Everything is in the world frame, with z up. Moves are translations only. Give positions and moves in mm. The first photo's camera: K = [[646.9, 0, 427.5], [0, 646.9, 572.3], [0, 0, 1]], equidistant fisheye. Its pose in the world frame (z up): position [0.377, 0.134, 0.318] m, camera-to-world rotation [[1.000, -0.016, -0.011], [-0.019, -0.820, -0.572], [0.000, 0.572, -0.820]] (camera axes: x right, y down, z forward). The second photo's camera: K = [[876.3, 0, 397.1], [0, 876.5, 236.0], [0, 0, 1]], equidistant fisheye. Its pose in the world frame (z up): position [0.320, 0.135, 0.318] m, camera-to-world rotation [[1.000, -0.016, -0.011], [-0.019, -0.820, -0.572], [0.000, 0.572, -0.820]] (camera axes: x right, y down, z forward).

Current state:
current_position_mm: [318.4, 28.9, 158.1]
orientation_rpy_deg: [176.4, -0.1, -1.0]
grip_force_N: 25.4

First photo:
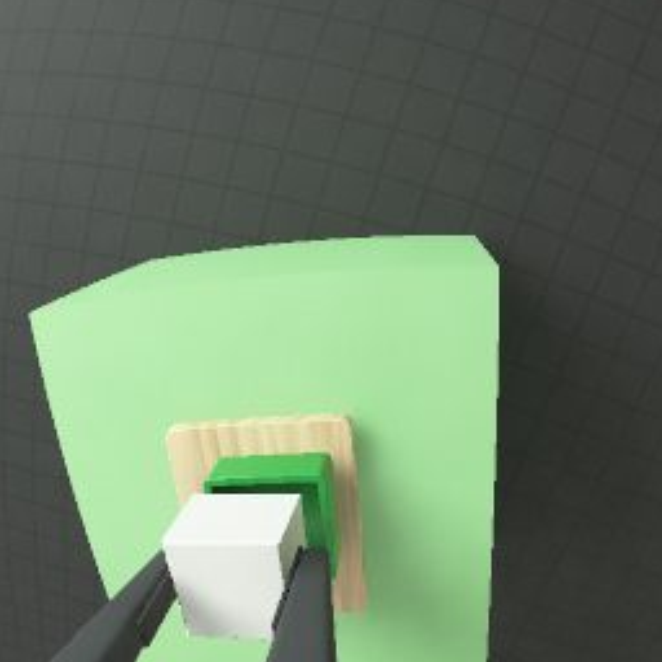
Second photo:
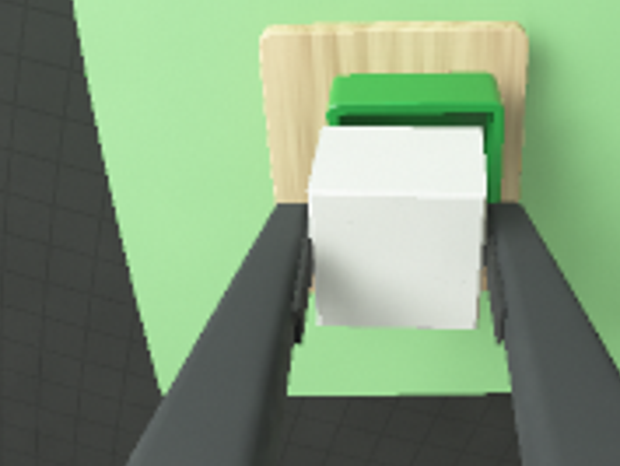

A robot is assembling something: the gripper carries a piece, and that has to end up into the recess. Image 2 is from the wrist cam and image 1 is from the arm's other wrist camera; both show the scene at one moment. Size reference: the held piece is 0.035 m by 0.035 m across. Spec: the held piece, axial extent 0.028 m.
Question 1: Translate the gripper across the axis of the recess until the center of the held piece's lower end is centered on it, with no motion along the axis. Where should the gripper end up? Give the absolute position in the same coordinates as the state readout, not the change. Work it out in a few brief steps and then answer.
Now at [318.4, 28.9, 158.1]
Move by [3.4, -1.9, 0.0]
x: 318.4 + 3.4 = 321.8
y: 28.9 - 1.9 = 27.0
z: 158.1 + 0.0 = 158.1
Answer: [321.8, 27.0, 158.1]
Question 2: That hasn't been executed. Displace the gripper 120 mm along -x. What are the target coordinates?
[198.4, 28.9, 158.1]
